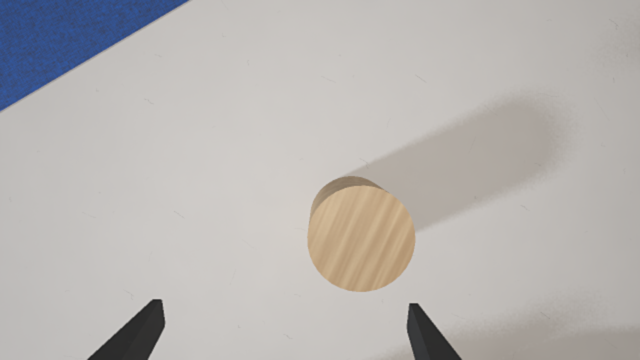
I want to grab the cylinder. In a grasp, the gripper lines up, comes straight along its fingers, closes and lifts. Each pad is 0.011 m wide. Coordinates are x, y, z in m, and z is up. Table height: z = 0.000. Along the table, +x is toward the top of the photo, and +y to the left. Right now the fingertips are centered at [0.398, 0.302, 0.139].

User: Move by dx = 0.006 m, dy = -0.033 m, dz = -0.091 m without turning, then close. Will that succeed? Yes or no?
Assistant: Yes

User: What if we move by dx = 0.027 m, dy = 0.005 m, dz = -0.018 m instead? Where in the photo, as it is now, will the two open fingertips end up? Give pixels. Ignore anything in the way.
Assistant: [167, 221] and [385, 224]

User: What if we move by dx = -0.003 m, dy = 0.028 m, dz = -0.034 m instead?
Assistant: [130, 284] and [323, 287]
